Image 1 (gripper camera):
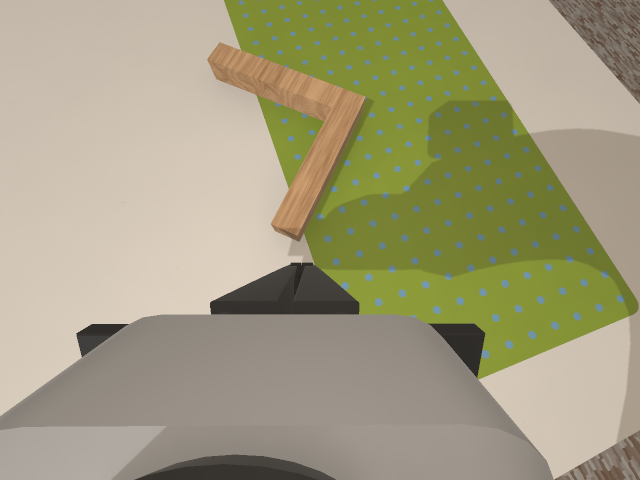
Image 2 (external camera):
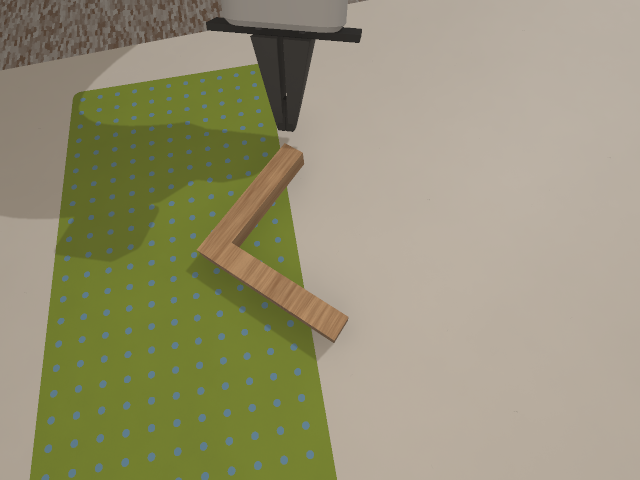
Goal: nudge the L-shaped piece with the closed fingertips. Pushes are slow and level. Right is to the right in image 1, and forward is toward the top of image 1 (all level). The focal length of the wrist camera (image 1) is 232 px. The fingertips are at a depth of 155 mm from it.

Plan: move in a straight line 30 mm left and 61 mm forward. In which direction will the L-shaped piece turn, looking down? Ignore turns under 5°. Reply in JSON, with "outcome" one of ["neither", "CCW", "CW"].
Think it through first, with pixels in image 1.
The push goes from [301, 269] to [262, 186].
In image 1, it goes mostly up.
The center of mass is at [298, 123].
The push's line passes left of the center of mass.
Pushing up, left of the center of mass, turns it clockwise.
Answer: {"outcome": "CW"}

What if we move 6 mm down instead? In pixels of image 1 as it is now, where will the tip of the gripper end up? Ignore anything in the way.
[302, 270]

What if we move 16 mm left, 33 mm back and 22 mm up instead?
[268, 326]
